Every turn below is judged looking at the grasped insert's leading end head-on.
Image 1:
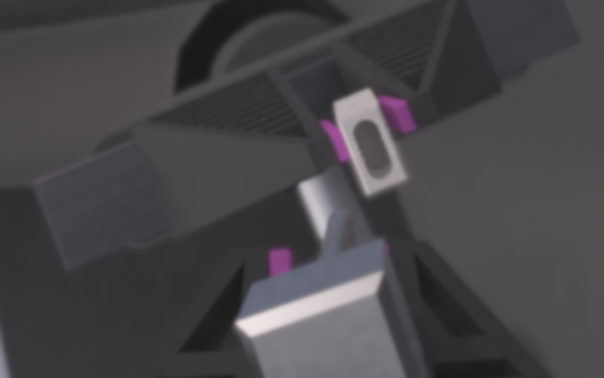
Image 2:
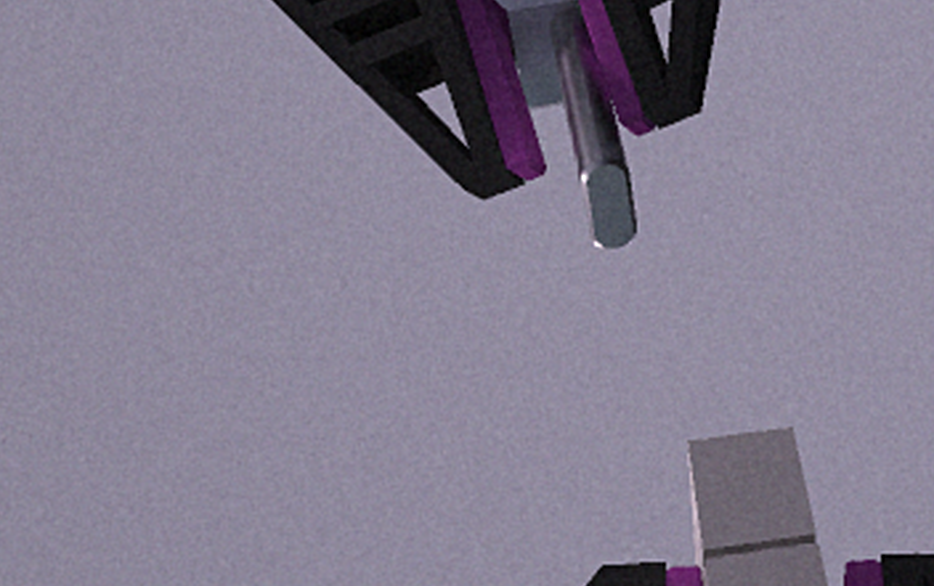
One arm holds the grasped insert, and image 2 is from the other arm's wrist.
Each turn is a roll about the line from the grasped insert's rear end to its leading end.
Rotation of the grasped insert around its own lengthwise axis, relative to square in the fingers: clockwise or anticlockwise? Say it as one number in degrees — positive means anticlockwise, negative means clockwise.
-17
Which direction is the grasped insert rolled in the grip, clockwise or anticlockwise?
clockwise
